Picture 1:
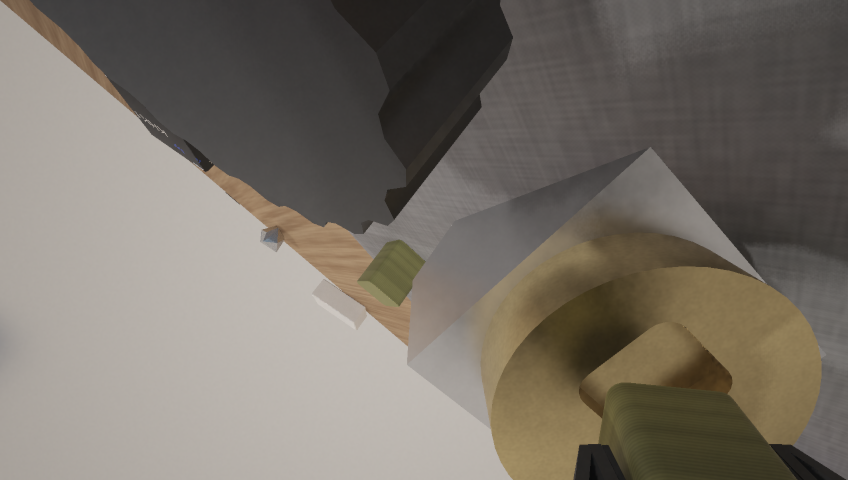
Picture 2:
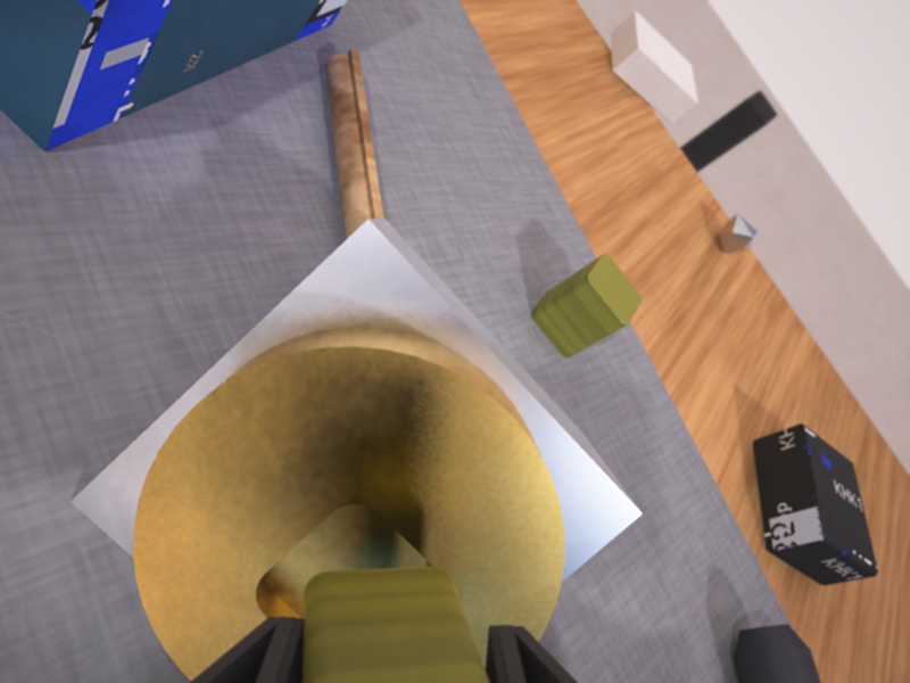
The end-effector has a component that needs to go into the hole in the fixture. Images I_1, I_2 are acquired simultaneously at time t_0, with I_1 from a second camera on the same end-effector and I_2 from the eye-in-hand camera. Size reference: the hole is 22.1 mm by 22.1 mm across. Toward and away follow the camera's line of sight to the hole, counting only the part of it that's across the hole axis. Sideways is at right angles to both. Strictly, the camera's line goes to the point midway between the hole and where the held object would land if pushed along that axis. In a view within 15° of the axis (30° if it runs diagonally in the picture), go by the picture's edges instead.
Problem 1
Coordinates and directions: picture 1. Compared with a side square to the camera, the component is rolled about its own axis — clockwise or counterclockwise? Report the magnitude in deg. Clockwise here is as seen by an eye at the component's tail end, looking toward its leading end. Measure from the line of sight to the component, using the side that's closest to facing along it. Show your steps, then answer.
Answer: Across its leading end, its midline runs from (600, 428) to (724, 442)
Square to the camera, that would run from (604, 451) to (722, 417)
So it's rolled about 30° clockwise
Answer: Clockwise, 30°
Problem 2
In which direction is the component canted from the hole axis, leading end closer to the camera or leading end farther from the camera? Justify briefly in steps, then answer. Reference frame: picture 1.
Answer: If it were straight, the component would be seen about 51° from end-on
It's seen about 43° from end-on
Its tail end leans 51 - 43 = 8° closer to the camera, so its leading end points farther from the camera
Answer: Farther
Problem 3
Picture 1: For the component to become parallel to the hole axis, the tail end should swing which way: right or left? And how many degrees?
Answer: Right, 6°
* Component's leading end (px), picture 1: (661, 435)
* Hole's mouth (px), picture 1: (655, 387)
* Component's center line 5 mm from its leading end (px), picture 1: (672, 459)
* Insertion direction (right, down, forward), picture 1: [0.00, -0.37, 0.93]
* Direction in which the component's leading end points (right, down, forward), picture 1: [0.17, -0.31, 0.94]
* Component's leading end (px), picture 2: (377, 633)
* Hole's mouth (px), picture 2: (354, 596)
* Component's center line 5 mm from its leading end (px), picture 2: (381, 660)
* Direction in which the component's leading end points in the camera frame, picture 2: [-0.21, -0.25, 0.95]
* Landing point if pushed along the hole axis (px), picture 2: (382, 590)
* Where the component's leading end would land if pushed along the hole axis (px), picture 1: (632, 392)
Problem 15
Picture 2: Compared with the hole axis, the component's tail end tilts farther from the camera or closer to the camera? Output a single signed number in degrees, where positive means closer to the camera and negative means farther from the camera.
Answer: -3
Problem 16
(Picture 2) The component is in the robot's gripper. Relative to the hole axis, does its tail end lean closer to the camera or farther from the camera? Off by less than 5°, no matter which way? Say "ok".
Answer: ok
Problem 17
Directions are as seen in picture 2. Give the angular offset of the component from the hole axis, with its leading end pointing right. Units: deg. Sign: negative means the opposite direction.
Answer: -10
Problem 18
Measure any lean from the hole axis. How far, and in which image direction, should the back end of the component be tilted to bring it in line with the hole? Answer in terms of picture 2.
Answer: 10° to the left
